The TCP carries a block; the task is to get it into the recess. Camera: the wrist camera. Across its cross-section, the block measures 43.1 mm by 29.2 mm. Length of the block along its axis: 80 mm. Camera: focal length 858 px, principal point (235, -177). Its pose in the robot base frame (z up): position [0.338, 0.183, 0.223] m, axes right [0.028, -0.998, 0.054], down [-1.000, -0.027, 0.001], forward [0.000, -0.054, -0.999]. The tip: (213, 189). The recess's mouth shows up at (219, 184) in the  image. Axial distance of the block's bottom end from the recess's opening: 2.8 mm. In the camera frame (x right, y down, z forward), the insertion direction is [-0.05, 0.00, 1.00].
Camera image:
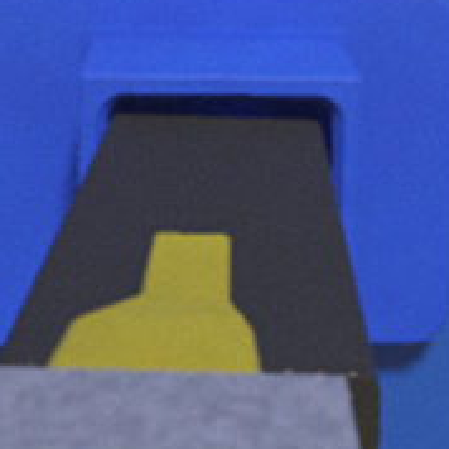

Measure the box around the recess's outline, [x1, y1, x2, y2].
[101, 102, 335, 265]
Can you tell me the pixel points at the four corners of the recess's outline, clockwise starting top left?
(106, 102), (335, 104), (331, 265), (101, 265)
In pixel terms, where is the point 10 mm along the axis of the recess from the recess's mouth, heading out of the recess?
(221, 206)
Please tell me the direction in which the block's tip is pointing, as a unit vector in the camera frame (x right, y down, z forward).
[0.02, 0.00, 1.00]
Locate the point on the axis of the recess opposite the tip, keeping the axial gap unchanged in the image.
(220, 190)
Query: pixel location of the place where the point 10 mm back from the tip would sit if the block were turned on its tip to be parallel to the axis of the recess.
(214, 211)
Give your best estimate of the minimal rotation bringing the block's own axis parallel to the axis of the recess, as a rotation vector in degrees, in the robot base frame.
[4, 0, 0]
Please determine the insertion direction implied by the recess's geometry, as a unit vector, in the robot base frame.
[0.00, 0.00, -1.00]
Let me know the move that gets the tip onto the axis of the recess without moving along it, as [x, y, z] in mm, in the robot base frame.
[-0.2, -1.4, 0.0]
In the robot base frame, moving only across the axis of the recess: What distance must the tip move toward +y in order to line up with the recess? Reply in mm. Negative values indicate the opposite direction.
-1
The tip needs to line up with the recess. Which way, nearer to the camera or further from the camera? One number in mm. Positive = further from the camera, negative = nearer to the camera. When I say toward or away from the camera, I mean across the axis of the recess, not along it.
0
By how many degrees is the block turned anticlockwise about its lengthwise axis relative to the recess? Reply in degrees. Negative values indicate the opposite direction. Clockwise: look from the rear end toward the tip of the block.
0
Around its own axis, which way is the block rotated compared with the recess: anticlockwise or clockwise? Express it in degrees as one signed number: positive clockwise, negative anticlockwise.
0
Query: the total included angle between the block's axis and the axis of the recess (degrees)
4 deg
